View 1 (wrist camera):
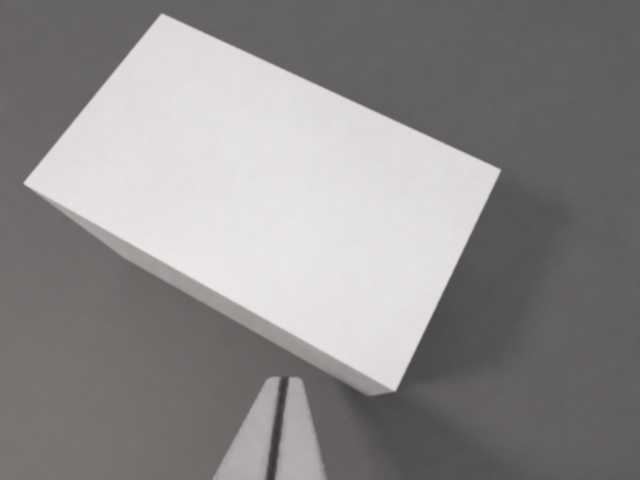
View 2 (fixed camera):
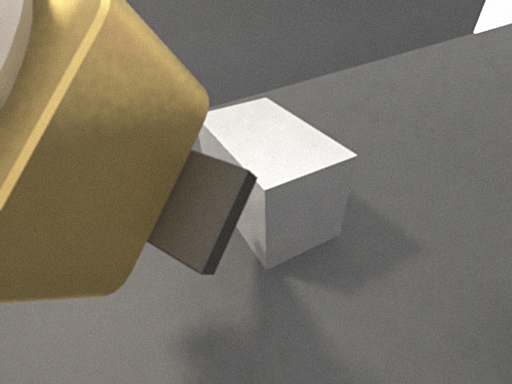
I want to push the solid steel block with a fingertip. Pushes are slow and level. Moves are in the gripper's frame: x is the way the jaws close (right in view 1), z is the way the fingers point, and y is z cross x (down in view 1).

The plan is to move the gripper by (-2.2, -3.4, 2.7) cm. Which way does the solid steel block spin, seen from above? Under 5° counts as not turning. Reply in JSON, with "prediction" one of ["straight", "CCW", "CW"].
{"prediction": "CW"}
